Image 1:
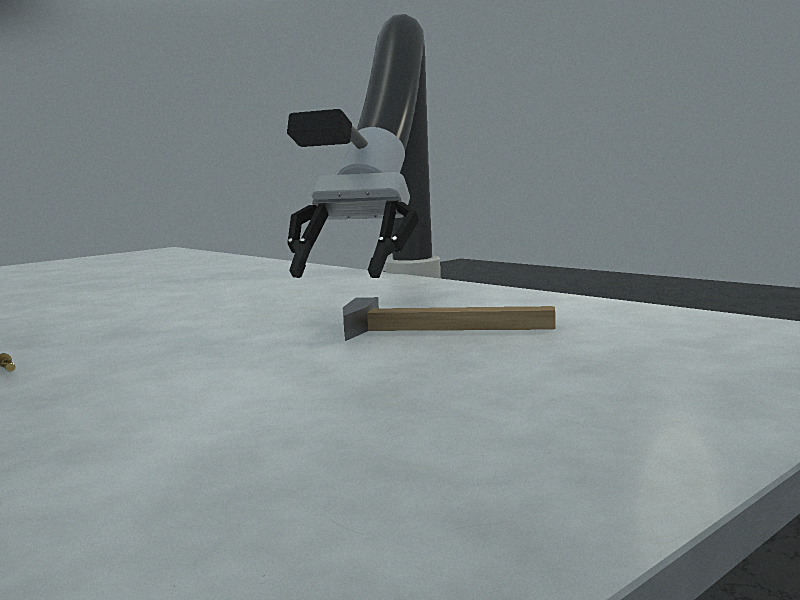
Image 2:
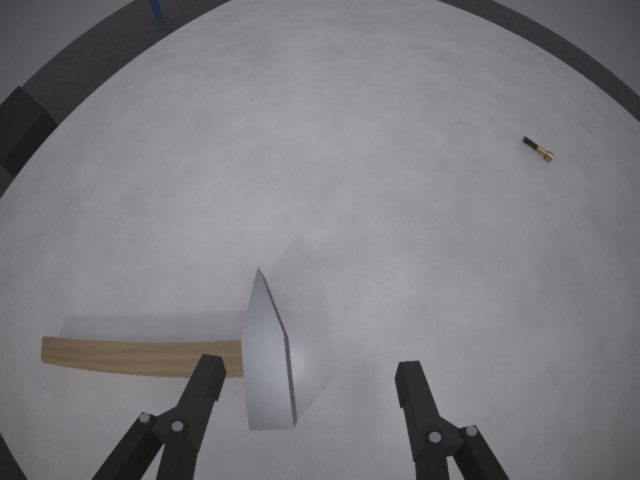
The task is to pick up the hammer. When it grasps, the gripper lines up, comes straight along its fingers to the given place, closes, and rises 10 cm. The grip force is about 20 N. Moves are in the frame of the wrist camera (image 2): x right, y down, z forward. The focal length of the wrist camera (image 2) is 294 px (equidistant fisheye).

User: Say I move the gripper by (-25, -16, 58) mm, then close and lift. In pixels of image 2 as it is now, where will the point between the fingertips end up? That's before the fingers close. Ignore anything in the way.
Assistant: (273, 308)

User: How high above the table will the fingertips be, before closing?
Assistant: 12 mm

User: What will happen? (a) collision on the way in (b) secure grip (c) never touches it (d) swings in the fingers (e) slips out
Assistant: b
